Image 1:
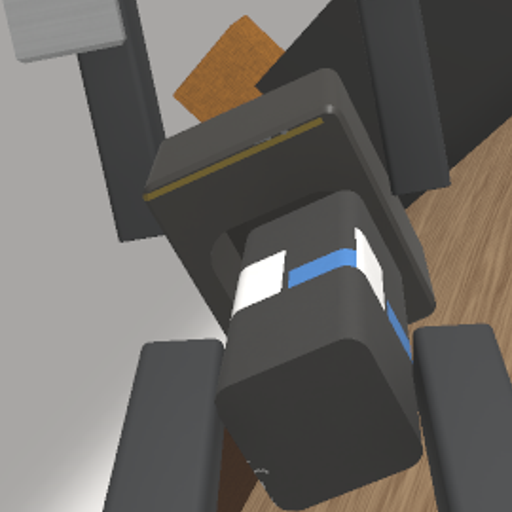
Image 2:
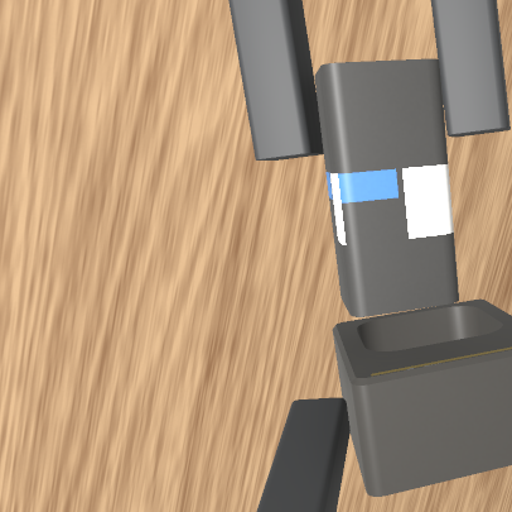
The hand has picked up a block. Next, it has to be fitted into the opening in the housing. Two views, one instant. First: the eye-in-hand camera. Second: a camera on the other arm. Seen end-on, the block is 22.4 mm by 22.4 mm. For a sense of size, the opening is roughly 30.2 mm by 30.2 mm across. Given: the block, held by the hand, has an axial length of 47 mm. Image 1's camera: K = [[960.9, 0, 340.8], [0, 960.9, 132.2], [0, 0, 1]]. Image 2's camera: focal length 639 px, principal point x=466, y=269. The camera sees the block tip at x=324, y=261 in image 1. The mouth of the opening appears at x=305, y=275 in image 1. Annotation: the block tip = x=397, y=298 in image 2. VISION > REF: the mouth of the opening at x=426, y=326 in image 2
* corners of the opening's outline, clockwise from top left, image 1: x=197, y=243, x=344, y=179, x=409, y=306, x=269, y=364
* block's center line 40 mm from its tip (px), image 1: x=320, y=395
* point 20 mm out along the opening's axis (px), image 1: x=305, y=335
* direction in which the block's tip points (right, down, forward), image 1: [0.00, -0.35, 0.94]
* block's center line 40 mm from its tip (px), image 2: x=378, y=105
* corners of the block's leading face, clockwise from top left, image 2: x=339, y=294, x=435, y=281, x=463, y=302, x=352, y=319
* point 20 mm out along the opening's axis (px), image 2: x=416, y=239
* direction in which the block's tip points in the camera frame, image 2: [0.08, 0.98, 0.20]
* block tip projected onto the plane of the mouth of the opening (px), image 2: x=402, y=337
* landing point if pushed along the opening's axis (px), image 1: x=323, y=238

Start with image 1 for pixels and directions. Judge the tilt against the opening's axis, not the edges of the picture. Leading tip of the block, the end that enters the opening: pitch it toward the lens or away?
Toward the lens

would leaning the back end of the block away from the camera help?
yes

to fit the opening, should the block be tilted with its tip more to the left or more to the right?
left

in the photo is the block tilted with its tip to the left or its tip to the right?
right

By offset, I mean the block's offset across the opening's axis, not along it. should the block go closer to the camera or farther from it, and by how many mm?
farther from the camera, 7.9 mm

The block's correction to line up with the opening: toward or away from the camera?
Away

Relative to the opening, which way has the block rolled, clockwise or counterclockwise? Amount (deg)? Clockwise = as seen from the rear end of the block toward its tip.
counterclockwise, 1°

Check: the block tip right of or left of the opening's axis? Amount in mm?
right, 3.6 mm

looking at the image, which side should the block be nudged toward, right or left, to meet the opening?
left

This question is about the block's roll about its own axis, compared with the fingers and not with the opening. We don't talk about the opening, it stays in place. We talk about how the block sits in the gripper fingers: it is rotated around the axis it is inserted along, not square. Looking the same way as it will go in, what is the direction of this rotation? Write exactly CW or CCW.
CCW

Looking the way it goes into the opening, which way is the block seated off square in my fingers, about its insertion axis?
Counterclockwise

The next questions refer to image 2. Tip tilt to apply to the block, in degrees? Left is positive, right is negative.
-2°

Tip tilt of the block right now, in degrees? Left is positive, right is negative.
+2°
